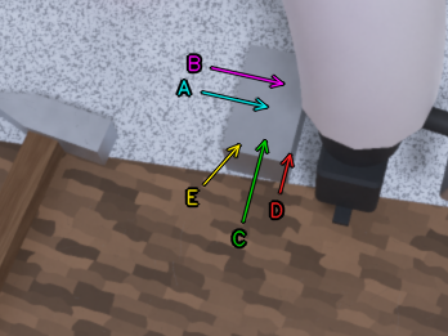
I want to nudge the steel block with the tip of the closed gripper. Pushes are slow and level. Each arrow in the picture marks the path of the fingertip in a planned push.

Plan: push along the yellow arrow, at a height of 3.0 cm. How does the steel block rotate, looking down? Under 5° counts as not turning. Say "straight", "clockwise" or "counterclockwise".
straight
